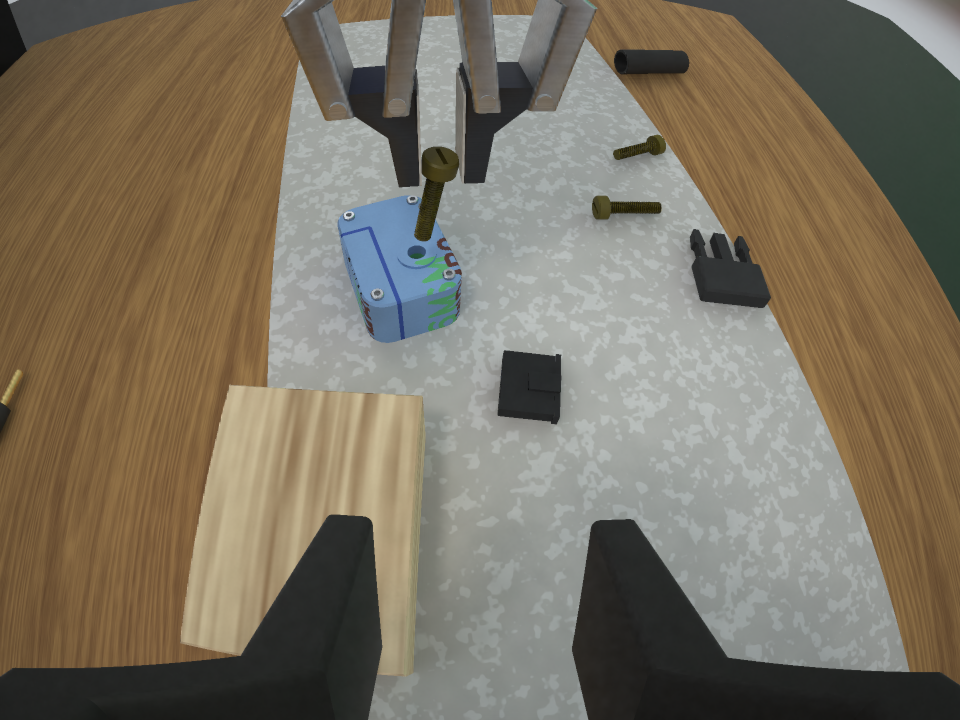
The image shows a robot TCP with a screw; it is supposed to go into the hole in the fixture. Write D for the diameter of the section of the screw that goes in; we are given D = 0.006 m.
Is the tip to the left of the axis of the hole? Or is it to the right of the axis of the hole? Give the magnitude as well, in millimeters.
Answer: 2.3 mm right
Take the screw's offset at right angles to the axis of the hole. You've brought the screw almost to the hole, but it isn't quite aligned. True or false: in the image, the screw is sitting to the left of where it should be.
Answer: False
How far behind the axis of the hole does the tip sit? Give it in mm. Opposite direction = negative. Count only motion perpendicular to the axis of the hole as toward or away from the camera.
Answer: -7.1
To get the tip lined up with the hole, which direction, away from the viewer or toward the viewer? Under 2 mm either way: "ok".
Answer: Away
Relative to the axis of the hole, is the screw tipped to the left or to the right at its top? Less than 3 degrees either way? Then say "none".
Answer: Right
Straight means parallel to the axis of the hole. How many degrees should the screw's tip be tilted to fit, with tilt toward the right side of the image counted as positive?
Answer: 11°
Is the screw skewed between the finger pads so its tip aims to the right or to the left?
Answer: Left
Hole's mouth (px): (416, 252)
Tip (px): (422, 235)
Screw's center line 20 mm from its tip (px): (433, 190)
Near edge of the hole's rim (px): (416, 258)
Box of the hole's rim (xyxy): [407, 245, 426, 258]
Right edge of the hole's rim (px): (426, 251)
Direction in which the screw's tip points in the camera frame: [-0.24, 0.54, 0.81]
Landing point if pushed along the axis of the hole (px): (423, 266)
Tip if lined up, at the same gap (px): (415, 221)
